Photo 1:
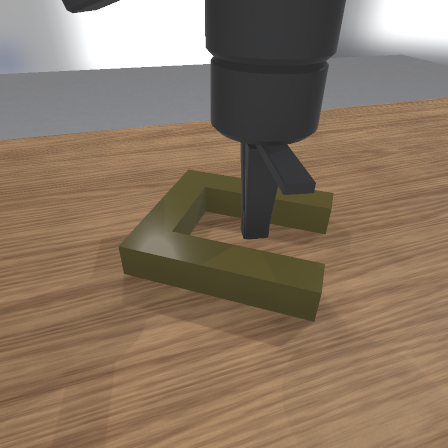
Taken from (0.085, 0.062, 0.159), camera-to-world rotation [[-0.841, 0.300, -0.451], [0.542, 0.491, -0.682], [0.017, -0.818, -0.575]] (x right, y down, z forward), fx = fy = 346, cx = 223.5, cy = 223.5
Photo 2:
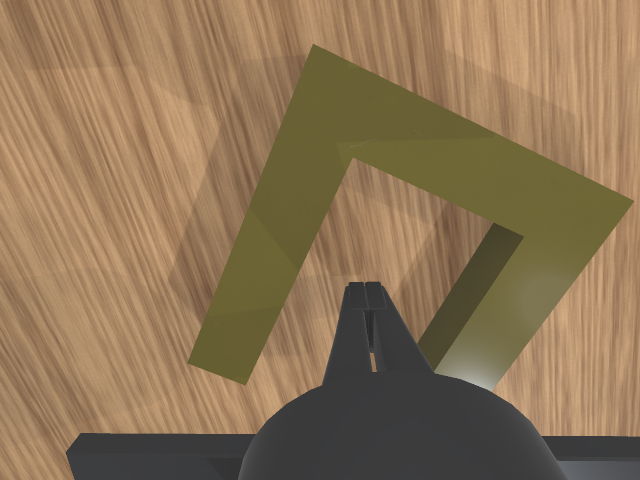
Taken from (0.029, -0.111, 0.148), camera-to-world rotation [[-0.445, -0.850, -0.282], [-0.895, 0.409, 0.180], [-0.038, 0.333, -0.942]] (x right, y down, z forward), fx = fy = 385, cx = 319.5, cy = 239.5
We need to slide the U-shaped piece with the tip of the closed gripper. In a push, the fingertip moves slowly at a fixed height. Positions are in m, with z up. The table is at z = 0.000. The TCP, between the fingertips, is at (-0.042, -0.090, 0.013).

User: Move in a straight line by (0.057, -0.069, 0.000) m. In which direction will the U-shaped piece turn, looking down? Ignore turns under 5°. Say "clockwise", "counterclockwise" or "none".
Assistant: none
